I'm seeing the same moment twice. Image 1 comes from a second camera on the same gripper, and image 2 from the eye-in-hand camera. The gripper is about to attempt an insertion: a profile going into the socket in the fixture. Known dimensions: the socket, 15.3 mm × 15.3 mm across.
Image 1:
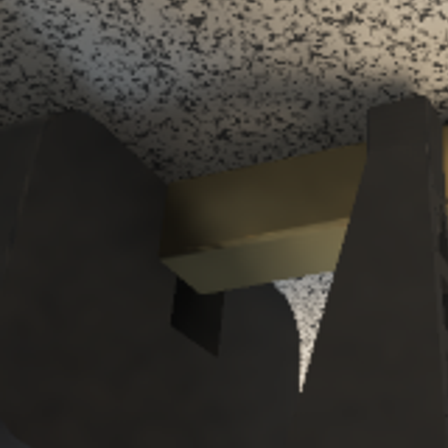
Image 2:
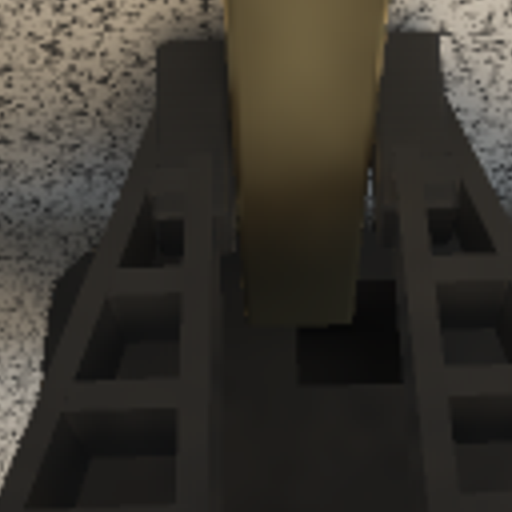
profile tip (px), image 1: x=186, y=238
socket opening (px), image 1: x=200, y=301
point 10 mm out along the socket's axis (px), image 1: x=252, y=291
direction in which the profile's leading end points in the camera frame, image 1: [-0.96, 0.18, 0.20]
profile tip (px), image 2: x=297, y=276
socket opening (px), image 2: x=351, y=331
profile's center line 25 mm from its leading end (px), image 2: x=299, y=190
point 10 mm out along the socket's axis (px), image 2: x=352, y=303
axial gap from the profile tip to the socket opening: 0.5 mm
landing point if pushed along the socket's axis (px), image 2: x=297, y=278
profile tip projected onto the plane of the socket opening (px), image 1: x=183, y=239
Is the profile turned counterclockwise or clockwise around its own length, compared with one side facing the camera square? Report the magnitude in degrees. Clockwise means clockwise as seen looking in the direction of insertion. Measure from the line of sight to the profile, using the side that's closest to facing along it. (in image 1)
33.2 deg clockwise
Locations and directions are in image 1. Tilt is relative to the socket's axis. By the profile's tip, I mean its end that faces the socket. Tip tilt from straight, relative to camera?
2.2° toward the camera.
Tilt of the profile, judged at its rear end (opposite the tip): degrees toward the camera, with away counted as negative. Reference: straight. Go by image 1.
-2.2°
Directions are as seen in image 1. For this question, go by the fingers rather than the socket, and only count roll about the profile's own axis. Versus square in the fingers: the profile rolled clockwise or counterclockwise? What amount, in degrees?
0.0 deg
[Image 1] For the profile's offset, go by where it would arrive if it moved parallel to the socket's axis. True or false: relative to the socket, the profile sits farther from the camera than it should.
False
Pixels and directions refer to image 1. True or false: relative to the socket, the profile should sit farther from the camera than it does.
True
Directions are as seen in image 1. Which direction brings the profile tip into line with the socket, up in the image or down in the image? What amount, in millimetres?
10.9 mm down
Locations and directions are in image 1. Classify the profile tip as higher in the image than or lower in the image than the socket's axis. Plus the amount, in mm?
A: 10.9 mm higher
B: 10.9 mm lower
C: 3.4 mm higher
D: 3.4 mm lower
A
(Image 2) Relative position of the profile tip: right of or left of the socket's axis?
left
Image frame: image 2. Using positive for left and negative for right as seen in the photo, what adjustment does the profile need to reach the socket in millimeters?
-7.5 mm
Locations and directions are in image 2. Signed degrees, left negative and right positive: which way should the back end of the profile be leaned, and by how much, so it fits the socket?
-1.9°
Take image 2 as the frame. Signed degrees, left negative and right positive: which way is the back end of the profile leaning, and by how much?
+1.9°
